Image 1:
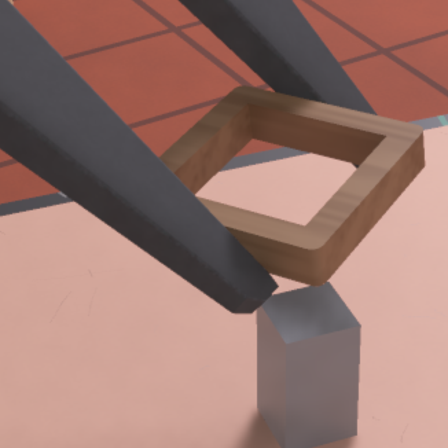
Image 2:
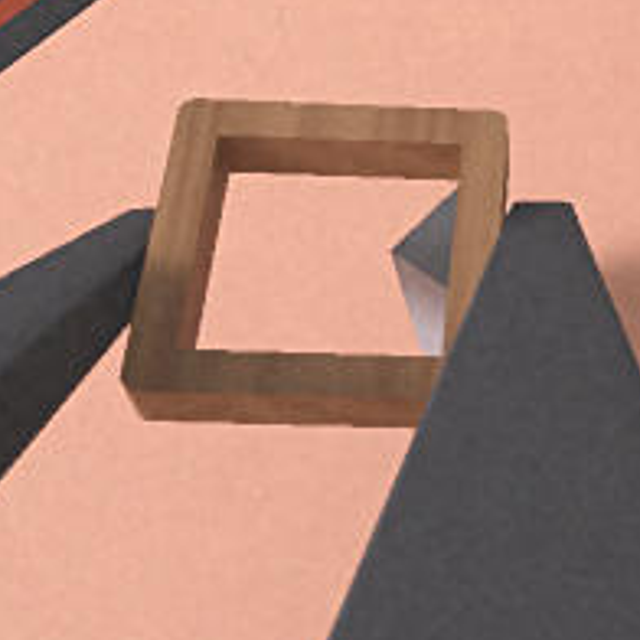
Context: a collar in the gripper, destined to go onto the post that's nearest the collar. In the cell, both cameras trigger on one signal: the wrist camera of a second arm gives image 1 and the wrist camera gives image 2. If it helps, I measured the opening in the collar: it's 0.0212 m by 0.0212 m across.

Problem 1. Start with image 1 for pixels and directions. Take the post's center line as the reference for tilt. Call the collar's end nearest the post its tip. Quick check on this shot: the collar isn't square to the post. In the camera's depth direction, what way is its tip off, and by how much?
Away from the camera, 3°
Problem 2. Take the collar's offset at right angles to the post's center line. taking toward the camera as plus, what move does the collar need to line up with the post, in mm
+13.0 mm
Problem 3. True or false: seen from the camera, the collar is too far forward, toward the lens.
False
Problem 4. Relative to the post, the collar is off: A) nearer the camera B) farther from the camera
B
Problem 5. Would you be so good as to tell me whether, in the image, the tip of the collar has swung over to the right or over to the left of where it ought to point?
It has swung 6° over to the right.
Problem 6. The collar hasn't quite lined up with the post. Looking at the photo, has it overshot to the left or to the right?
It has overshot to the left.
